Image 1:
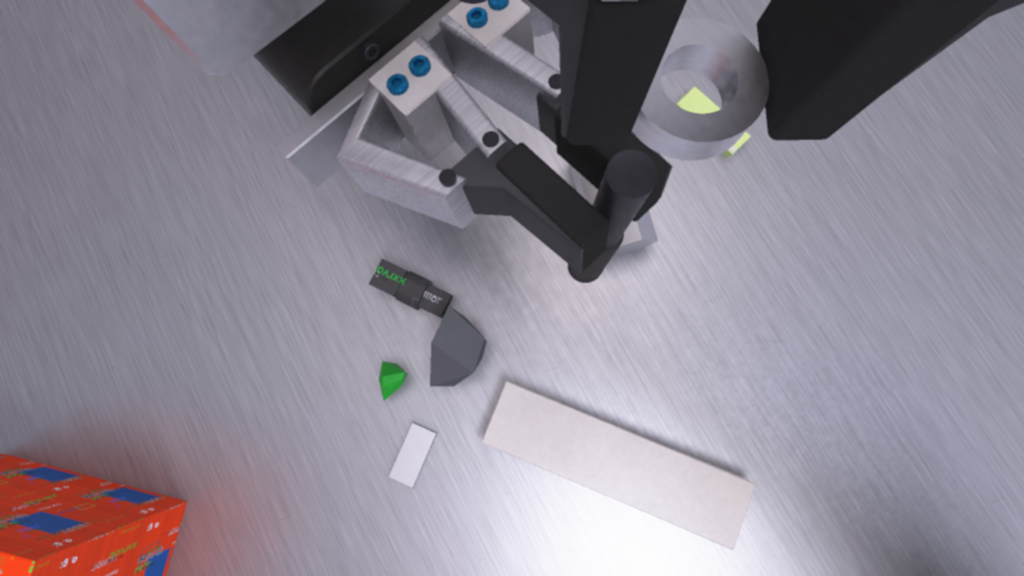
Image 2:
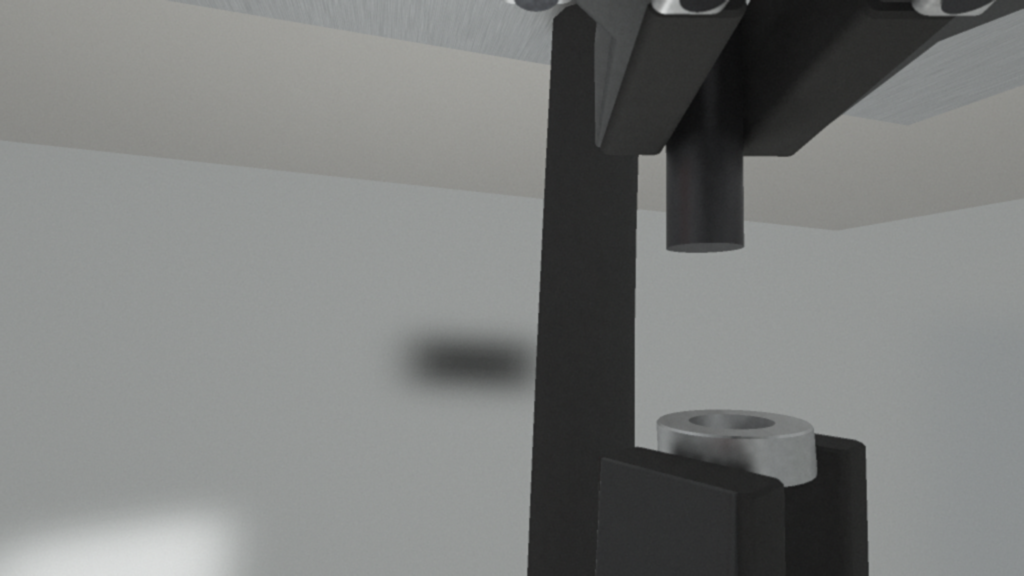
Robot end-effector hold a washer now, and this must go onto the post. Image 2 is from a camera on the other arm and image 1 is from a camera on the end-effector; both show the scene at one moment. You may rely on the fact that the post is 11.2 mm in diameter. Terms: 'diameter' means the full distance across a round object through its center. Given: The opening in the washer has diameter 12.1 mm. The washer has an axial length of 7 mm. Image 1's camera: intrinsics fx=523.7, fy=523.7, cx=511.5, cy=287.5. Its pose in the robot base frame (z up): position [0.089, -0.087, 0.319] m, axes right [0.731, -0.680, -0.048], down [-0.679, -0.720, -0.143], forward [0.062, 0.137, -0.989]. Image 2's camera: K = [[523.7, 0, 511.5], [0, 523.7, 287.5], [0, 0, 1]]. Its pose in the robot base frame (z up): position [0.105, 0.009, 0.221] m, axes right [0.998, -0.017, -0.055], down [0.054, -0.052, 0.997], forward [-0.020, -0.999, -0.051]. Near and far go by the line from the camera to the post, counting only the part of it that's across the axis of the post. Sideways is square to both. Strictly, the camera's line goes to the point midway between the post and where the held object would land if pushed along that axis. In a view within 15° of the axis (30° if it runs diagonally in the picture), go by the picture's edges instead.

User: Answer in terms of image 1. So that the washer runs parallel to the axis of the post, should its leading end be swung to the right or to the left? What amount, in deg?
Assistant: right, 0.5°

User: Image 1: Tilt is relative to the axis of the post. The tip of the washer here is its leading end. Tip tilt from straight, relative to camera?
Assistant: 2.8° toward the camera.

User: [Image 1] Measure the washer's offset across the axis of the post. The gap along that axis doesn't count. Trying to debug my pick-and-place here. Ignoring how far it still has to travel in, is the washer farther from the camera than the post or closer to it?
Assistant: Farther

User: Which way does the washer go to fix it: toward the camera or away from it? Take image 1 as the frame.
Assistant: Toward the camera, 3.7 mm.

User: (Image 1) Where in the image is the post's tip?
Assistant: [631, 173]

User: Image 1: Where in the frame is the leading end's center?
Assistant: [685, 101]

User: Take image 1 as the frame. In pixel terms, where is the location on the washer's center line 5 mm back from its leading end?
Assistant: [696, 84]

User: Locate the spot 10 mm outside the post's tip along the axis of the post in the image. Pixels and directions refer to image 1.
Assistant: [642, 154]

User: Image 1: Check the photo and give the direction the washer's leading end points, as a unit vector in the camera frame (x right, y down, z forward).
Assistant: [-0.01, 0.21, 0.98]

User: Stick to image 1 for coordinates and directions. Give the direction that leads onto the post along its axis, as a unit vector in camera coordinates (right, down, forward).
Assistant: [0.03, 0.18, 0.98]

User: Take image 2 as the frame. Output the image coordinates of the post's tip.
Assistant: [704, 248]

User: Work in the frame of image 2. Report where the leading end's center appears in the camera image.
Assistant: [730, 421]

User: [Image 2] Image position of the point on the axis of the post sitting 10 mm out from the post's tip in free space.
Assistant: [704, 314]

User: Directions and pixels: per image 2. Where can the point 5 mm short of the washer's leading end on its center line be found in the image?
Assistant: [732, 454]

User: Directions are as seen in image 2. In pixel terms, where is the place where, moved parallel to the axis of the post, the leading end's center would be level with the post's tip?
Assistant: [729, 249]

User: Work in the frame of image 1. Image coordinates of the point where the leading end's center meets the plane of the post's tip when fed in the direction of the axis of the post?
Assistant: [649, 164]
